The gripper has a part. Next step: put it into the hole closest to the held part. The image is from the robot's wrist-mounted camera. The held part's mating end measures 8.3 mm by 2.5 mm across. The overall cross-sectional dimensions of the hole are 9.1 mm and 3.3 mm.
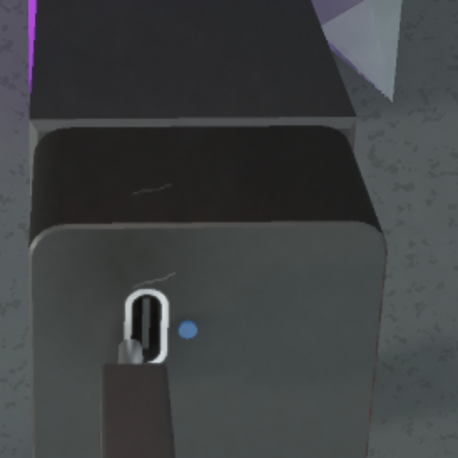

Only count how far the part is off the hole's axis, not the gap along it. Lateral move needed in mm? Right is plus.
2.0 mm

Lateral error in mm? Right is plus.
-2.0 mm

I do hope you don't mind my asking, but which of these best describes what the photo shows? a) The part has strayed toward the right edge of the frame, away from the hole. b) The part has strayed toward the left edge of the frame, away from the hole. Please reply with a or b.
b

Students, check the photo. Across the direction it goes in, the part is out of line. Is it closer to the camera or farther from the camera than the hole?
Farther
